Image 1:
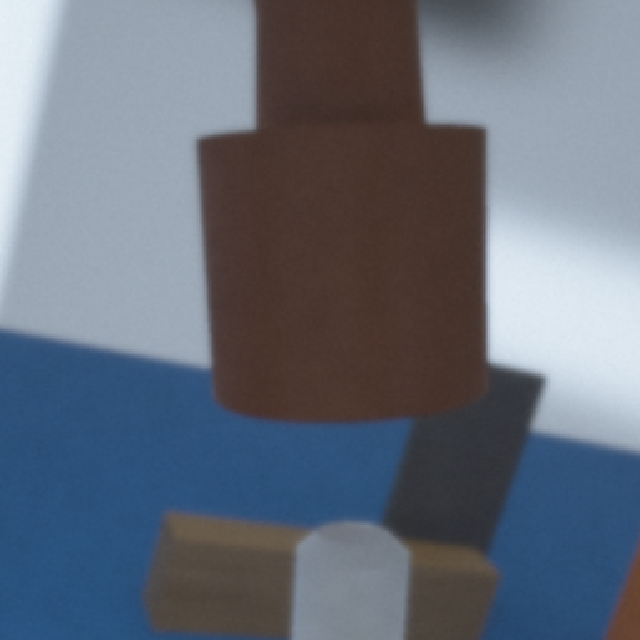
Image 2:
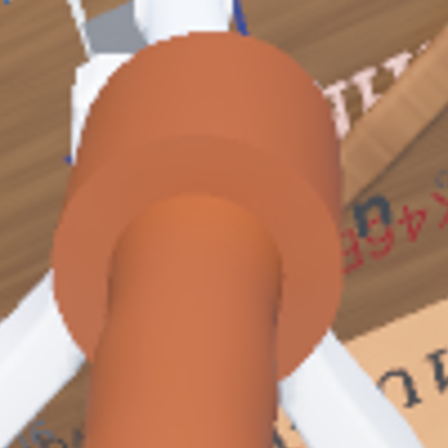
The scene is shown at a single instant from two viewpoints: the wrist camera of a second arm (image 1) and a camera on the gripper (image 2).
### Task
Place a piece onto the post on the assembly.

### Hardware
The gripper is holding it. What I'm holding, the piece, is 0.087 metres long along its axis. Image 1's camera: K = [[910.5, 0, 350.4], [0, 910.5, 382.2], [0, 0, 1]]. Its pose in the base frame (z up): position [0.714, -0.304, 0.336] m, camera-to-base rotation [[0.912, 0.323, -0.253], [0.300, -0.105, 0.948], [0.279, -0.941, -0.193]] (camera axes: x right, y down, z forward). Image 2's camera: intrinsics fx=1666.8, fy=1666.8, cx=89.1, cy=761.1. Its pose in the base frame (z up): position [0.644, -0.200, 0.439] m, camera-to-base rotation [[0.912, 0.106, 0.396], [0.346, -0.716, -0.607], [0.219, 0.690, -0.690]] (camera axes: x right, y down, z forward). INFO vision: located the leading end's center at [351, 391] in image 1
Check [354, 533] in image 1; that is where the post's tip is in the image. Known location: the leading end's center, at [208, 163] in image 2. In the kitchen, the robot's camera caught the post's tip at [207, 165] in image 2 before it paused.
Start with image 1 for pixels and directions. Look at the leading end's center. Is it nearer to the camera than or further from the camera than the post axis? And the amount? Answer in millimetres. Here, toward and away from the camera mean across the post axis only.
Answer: 3.7 mm further
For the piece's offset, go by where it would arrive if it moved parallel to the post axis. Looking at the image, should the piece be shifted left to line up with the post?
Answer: No
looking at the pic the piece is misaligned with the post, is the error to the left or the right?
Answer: to the left
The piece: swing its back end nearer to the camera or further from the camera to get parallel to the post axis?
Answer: Further
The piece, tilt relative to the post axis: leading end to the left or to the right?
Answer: Right
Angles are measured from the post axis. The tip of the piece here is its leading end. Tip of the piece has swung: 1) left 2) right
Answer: 2
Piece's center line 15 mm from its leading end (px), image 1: [342, 180]
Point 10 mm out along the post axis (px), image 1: [363, 392]
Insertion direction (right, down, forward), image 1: [-0.06, 0.99, 0.13]
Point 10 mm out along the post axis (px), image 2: [214, 214]
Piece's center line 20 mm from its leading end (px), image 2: [194, 292]
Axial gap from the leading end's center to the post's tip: 9.5 mm
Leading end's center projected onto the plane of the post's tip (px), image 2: [201, 119]
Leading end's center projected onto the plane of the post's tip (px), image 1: [343, 518]
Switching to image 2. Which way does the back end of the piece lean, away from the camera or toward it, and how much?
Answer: Away from the camera, 2 degrees.
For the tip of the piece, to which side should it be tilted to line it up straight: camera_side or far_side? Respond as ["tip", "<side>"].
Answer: ["tip", "far_side"]
